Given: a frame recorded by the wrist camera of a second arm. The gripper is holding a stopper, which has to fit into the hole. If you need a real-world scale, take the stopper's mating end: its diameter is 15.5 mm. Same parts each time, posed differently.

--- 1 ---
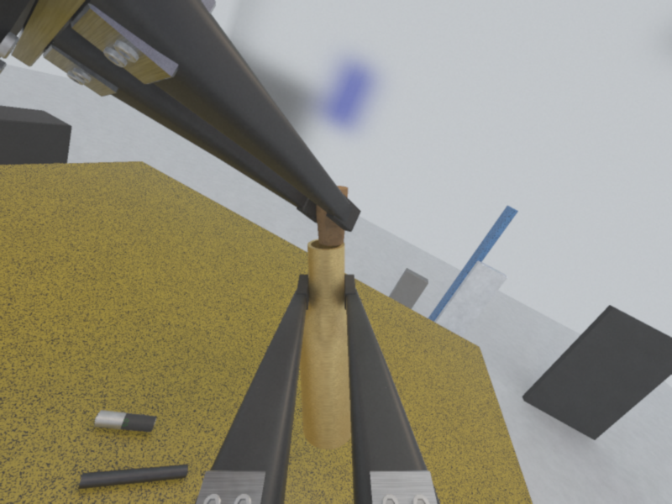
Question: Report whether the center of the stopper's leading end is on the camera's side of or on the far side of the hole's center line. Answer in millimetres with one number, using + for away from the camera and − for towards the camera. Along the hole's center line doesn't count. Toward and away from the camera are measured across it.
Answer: 2.4

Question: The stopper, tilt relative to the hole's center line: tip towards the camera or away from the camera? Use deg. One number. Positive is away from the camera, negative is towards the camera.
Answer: -1

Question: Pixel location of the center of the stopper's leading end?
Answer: [331, 241]

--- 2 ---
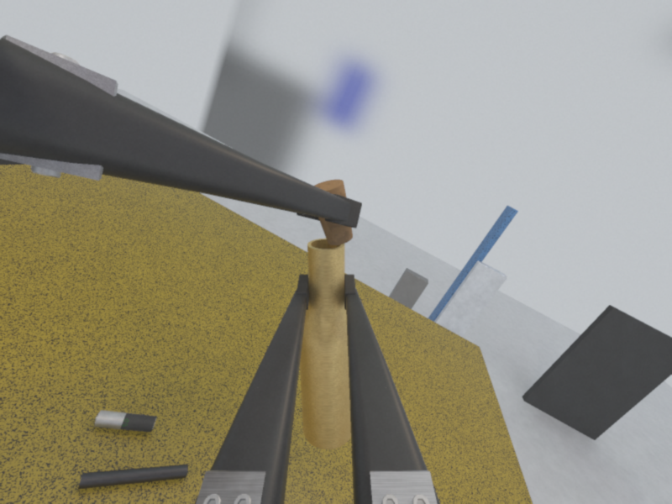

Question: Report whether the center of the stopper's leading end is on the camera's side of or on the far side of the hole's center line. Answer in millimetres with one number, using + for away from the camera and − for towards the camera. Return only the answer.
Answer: -2.6

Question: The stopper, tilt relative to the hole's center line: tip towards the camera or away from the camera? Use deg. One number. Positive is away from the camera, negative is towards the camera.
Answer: 8

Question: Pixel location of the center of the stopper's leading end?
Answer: [340, 238]

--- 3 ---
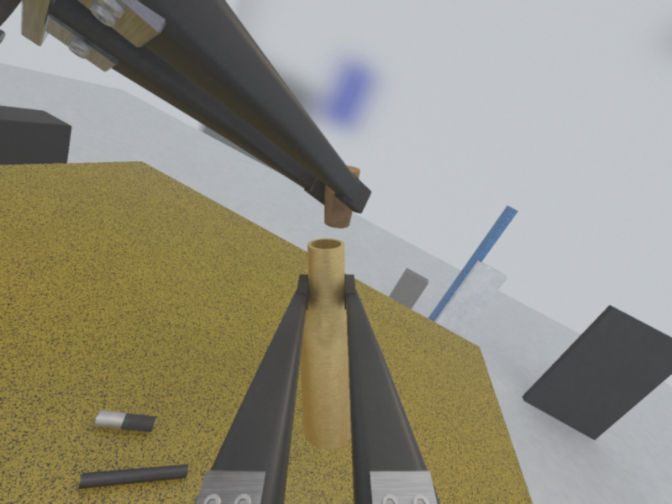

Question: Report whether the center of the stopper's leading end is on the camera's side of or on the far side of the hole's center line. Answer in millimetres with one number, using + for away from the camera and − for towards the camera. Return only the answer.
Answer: 2.4

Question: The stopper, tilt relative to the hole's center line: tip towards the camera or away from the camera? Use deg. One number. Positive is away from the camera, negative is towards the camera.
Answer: 6

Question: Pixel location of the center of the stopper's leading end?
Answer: [336, 223]

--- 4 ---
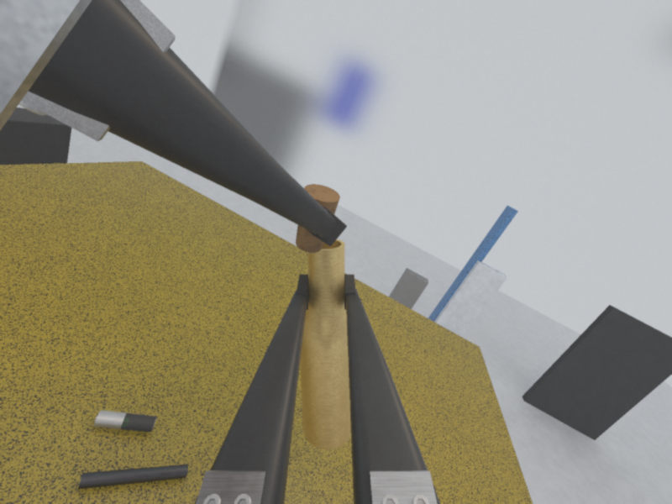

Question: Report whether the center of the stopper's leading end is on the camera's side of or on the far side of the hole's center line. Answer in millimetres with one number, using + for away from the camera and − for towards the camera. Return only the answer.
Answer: -8.6

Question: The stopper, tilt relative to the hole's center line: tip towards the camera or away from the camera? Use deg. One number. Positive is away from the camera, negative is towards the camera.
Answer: 16

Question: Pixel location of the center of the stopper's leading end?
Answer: [308, 244]

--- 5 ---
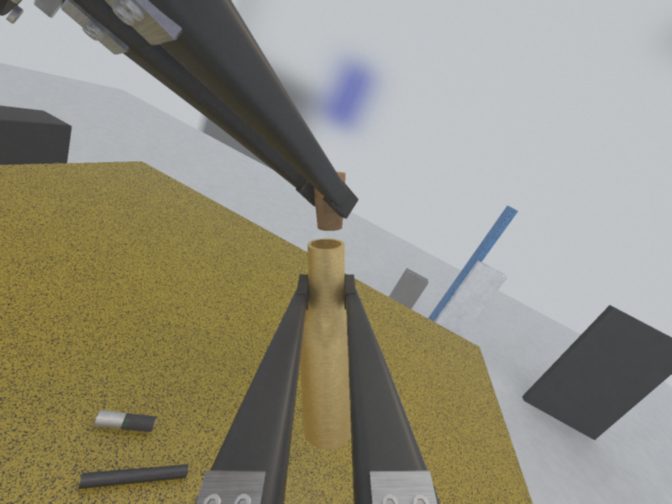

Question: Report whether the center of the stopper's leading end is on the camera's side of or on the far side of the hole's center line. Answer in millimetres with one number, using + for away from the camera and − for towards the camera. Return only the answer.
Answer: 7.1

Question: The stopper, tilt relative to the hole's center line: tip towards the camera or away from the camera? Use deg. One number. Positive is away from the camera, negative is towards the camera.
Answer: 0

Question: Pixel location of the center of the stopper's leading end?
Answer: [329, 227]

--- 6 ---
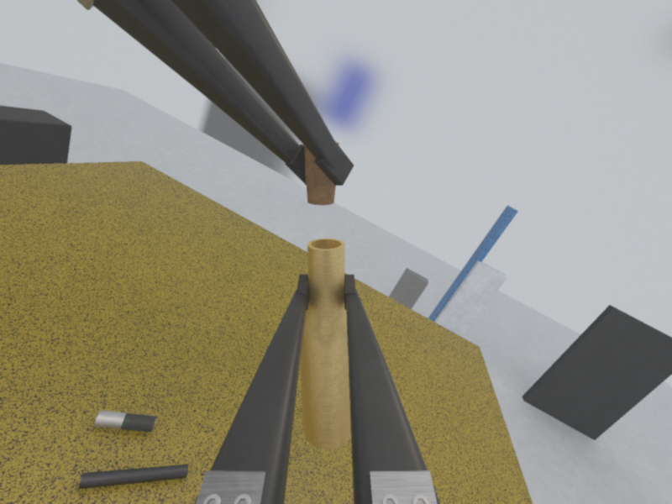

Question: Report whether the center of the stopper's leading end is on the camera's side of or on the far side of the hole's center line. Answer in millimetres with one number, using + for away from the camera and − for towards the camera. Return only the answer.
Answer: 1.2

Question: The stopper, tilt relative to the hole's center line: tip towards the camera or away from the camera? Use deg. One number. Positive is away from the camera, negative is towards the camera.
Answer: 1

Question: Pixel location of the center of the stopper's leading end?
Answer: [320, 202]

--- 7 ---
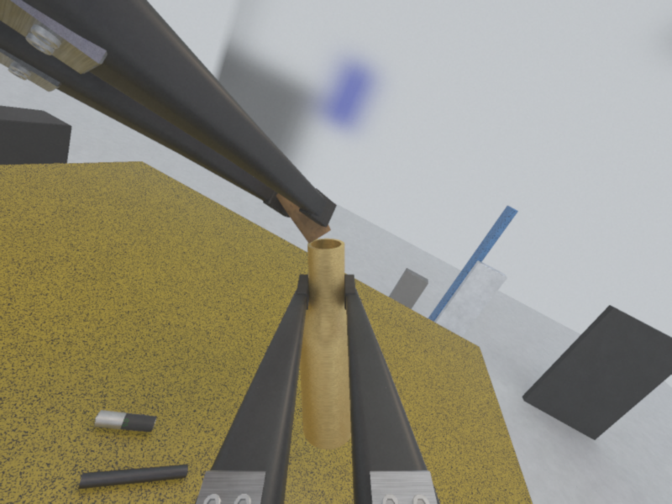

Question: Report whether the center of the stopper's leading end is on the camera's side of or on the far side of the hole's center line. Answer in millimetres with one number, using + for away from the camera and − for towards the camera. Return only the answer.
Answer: -2.8

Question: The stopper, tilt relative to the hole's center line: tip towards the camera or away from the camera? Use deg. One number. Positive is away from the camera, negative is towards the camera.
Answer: -14

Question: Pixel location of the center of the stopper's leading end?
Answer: [319, 236]

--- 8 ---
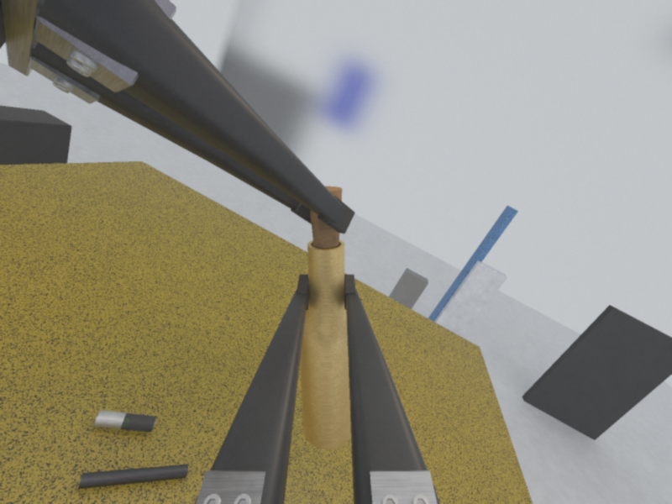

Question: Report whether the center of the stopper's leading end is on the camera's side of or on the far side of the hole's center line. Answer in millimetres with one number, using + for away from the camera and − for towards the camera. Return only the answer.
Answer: 0.0

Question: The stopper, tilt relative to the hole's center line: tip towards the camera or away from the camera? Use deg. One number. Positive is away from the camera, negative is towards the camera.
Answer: 0

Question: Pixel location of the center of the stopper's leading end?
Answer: [326, 243]
